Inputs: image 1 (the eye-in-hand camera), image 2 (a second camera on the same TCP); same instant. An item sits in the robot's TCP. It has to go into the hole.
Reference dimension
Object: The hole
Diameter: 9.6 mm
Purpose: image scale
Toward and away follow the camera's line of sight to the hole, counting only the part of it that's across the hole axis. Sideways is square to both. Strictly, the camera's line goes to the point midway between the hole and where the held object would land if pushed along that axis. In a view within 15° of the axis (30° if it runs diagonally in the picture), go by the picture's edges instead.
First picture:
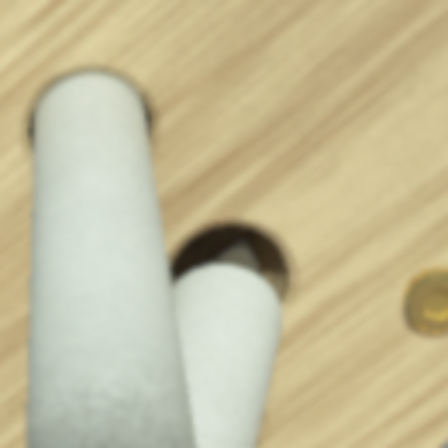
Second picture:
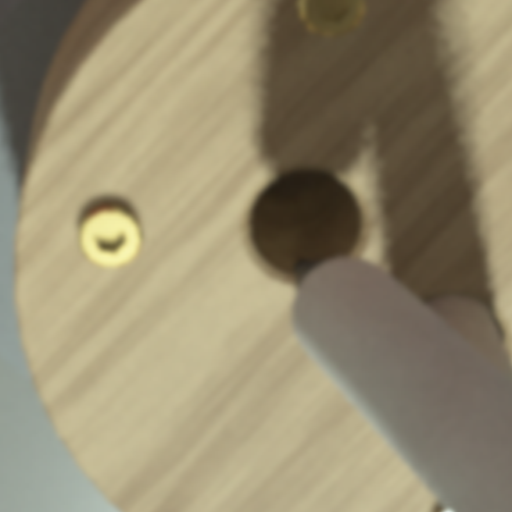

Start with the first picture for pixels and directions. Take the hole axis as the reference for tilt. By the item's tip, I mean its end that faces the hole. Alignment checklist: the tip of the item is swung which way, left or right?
right
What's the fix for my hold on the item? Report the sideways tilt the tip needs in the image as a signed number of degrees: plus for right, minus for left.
-11°
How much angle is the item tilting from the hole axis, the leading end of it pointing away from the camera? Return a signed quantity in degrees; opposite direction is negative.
-1
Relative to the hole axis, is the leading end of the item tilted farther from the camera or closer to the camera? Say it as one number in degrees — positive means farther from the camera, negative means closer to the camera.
-1
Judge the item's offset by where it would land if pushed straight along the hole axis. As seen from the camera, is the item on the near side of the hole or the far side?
near
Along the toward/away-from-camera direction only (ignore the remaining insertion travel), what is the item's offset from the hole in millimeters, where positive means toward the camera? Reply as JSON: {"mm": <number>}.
{"mm": 3}
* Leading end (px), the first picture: (243, 245)
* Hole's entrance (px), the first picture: (228, 283)
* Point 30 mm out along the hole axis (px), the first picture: (262, 429)
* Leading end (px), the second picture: (299, 264)
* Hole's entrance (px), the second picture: (306, 225)
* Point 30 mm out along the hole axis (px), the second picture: (339, 358)
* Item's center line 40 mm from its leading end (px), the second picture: (447, 411)
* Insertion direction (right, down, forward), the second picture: [-0.14, -0.30, 0.94]
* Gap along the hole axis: 0 mm
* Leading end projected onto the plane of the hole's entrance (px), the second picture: (298, 264)
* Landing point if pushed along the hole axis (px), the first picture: (242, 244)
